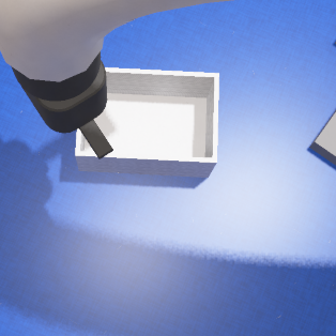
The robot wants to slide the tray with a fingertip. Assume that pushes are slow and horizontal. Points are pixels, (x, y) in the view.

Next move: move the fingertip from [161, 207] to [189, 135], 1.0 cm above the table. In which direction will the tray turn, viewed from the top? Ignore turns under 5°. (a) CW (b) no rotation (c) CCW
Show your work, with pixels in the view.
In the view, it goes mostly up.
The center of mass is at [146, 125]. Projected to the push's height, it's at [145, 129].
The push's line passes right of the center of mass.
Pushing up, right of the center of mass, turns it counterclockwise.
Answer: c
